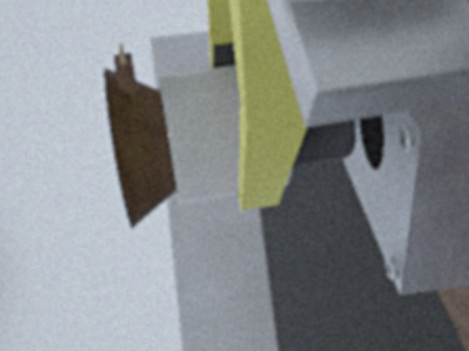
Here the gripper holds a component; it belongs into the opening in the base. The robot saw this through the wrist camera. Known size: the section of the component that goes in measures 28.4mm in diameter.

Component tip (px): (341, 113)
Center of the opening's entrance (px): (370, 124)
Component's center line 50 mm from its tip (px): (181, 138)
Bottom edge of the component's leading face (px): (347, 155)
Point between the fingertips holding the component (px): (242, 139)
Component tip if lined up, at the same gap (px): (342, 127)

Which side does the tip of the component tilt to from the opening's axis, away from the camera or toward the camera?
Away

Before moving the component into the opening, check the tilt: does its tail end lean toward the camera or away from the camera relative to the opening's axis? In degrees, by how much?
Toward, 5°
